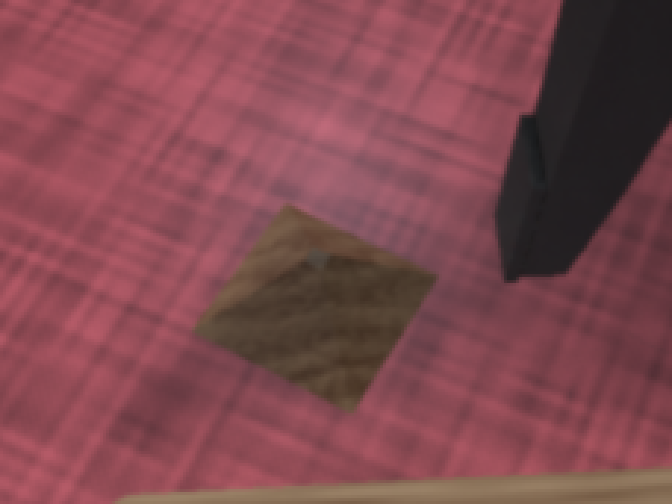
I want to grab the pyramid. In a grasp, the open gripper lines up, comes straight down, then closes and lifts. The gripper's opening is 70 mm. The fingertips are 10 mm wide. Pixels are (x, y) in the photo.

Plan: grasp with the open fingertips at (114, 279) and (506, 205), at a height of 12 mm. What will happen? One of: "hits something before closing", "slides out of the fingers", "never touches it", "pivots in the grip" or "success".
slides out of the fingers
